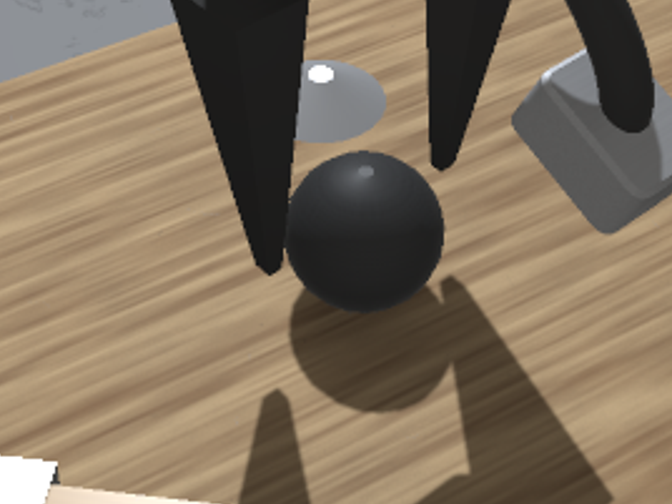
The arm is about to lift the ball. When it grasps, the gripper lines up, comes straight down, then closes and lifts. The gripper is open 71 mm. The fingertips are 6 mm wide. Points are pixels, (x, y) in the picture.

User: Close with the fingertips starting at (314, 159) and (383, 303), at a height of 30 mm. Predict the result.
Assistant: It's held firmly, and lifts cleanly.
